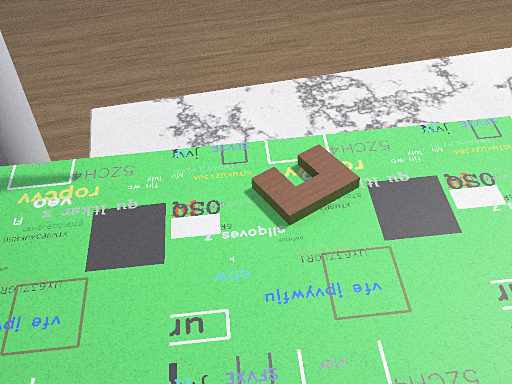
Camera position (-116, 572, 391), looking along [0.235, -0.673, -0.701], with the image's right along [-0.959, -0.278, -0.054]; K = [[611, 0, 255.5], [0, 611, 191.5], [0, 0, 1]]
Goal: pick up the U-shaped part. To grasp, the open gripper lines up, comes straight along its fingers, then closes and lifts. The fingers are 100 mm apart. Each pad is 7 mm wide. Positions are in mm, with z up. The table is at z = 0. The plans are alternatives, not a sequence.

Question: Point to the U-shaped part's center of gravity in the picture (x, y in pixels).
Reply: (307, 184)

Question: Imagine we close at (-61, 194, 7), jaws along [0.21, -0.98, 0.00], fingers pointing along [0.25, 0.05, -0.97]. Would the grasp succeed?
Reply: No

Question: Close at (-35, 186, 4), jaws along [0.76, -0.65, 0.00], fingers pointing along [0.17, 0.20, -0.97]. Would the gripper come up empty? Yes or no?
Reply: No
